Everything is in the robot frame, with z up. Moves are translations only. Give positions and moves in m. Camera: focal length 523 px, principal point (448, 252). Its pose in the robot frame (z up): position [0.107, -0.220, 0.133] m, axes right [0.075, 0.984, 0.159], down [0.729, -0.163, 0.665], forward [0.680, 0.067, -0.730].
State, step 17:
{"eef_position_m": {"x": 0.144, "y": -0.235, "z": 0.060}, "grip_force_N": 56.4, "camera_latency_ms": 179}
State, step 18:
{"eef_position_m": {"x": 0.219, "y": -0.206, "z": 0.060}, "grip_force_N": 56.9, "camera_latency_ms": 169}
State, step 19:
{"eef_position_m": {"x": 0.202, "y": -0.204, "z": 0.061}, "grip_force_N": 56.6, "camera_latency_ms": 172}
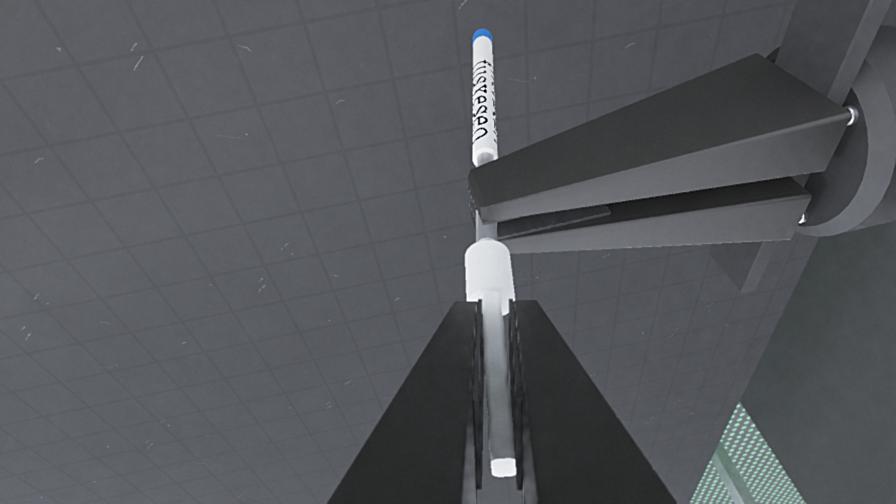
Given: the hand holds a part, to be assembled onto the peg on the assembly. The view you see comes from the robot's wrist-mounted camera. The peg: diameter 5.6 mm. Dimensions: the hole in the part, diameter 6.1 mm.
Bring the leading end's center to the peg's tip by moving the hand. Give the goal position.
{"x": 0.202, "y": -0.203, "z": 0.057}
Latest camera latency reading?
172 ms
